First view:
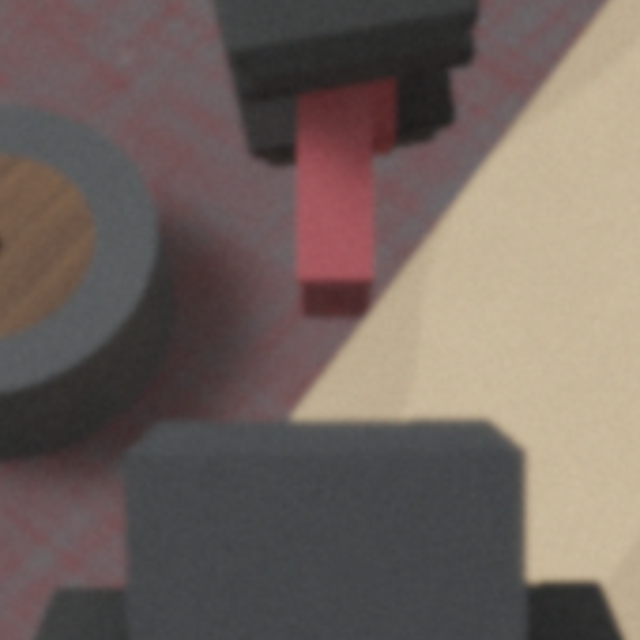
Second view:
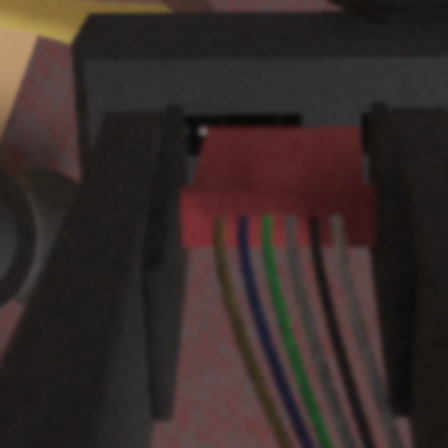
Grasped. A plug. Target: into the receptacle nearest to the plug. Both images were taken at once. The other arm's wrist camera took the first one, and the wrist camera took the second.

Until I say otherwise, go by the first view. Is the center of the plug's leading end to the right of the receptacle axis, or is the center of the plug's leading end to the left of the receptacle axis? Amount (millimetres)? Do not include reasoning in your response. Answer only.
Right, 1.5 mm
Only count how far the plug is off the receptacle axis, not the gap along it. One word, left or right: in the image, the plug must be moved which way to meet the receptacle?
left
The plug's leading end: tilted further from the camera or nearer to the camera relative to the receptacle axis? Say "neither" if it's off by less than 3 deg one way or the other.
neither
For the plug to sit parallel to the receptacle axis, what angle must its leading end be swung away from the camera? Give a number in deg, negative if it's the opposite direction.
1
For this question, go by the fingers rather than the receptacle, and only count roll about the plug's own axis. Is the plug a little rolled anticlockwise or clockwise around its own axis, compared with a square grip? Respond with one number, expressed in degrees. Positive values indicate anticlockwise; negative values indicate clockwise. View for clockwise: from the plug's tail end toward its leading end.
0
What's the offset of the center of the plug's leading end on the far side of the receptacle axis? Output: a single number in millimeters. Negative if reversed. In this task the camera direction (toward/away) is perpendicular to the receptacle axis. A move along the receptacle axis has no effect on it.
-5.7
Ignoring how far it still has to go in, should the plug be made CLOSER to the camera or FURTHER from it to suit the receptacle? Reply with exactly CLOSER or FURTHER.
FURTHER
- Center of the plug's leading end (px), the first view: (334, 302)
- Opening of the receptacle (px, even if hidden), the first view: (313, 458)
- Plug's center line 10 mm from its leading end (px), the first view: (334, 140)
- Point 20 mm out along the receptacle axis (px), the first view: (308, 149)
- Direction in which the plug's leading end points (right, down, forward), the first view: [0.00, 1.00, 0.08]
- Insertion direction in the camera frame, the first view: [0.01, 0.99, 0.10]
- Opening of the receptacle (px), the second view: (230, 135)
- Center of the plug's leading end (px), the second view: (283, 148)
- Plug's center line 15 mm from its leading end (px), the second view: (279, 197)
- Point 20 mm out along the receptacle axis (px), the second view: (223, 199)
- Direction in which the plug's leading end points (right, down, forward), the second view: [0.02, -0.35, 0.94]
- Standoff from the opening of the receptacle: 9.5 mm
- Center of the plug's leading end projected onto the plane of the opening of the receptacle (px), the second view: (283, 121)
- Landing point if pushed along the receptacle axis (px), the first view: (336, 454)
